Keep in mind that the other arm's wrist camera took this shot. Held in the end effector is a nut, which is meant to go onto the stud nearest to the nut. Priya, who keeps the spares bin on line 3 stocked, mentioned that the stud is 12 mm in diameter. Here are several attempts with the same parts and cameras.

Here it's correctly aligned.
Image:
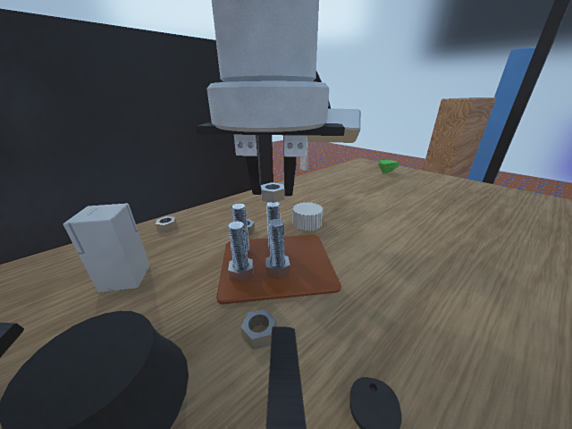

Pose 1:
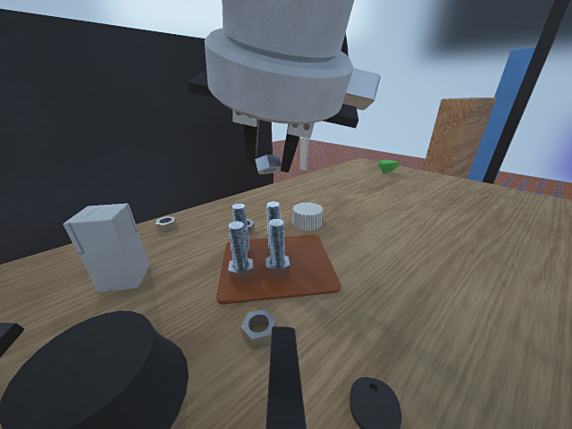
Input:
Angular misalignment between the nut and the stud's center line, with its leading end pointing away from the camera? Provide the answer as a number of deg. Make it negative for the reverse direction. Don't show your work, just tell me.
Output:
-29
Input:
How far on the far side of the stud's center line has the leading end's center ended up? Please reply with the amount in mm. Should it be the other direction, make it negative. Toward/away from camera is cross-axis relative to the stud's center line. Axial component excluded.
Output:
0.2
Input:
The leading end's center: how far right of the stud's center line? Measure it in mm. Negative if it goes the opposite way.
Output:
-1.7
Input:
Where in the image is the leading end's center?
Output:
(269, 170)
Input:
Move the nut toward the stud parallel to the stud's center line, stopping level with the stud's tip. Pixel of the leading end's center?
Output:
(271, 204)

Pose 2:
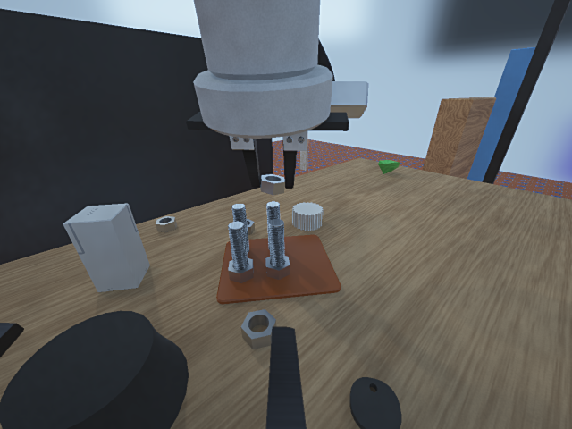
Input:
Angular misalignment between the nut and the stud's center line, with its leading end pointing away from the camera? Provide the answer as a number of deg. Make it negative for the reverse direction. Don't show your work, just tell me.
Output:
1
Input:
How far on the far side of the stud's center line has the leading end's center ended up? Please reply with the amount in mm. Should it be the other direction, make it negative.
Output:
-2.3
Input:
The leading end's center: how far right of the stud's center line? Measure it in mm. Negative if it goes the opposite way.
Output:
-0.5
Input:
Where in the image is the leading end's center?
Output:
(272, 190)
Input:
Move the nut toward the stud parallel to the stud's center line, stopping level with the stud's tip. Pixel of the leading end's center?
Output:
(272, 205)

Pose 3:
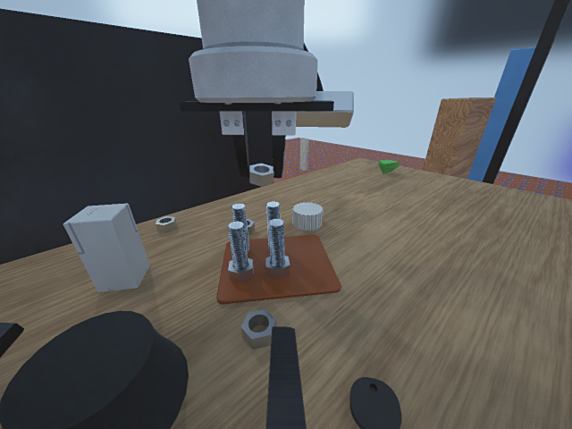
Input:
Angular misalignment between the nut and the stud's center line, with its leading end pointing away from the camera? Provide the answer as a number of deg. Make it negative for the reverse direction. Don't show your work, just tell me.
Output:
10
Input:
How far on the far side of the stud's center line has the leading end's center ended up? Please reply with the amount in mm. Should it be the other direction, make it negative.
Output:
1.6
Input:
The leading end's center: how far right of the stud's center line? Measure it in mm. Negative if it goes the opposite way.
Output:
-9.2
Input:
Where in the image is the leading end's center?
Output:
(261, 180)
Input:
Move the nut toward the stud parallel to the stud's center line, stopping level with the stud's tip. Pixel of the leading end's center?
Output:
(262, 203)

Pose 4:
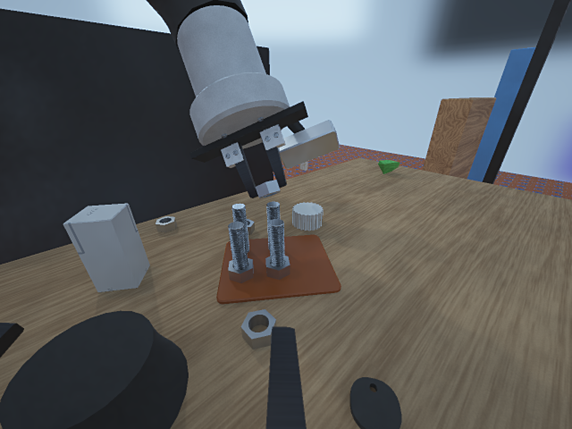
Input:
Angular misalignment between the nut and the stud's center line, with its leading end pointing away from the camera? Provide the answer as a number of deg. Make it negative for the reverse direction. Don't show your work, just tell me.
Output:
-29
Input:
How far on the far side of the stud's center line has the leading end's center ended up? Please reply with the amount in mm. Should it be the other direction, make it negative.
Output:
3.7
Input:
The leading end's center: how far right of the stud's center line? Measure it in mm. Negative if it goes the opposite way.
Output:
-2.4
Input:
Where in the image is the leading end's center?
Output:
(270, 195)
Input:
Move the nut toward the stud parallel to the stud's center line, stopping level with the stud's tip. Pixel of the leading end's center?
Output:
(270, 202)

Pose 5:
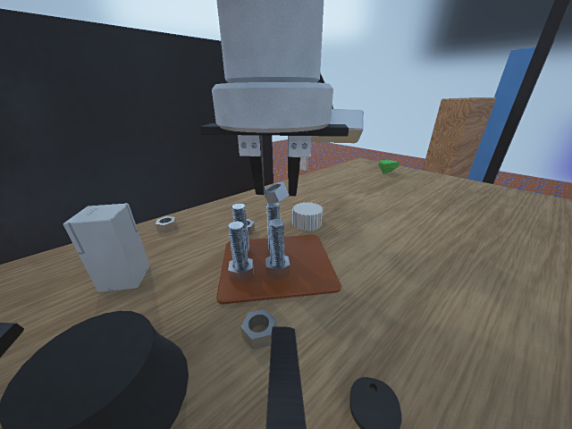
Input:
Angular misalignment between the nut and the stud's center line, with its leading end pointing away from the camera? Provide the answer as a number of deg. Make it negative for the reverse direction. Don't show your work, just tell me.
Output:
-2
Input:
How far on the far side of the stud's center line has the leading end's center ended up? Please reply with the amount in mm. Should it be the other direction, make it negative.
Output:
0.4
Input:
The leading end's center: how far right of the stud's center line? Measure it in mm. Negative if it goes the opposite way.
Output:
4.8
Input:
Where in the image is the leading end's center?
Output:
(278, 197)
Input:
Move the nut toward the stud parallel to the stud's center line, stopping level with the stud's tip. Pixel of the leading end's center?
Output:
(278, 203)

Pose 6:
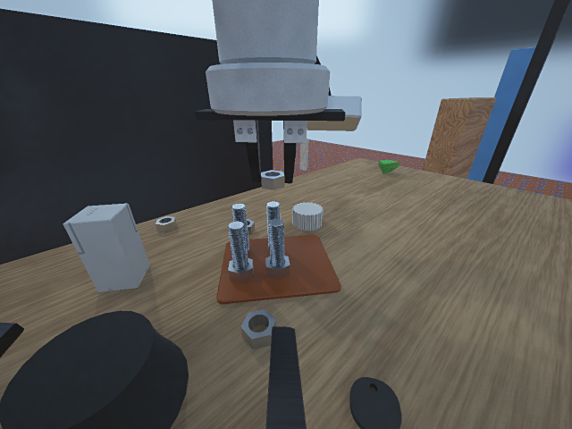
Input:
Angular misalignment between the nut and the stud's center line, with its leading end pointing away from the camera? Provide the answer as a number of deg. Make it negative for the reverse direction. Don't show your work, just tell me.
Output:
1
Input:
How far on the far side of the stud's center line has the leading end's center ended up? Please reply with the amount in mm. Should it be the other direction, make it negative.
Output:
4.4
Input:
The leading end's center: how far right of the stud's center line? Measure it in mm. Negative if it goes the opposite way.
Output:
0.3
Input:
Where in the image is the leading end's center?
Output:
(272, 185)
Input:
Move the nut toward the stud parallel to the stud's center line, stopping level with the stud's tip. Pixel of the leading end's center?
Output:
(273, 202)
